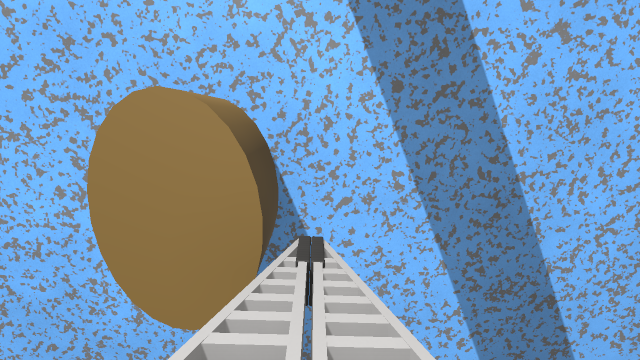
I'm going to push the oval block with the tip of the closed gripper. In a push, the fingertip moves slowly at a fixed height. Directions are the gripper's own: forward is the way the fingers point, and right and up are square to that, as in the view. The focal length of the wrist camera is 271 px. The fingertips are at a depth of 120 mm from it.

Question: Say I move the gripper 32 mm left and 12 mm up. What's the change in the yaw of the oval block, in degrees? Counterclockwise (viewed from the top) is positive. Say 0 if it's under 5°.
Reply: 0

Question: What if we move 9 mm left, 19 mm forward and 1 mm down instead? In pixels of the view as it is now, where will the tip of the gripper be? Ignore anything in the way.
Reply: [294, 238]

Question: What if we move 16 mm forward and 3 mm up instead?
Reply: [311, 233]
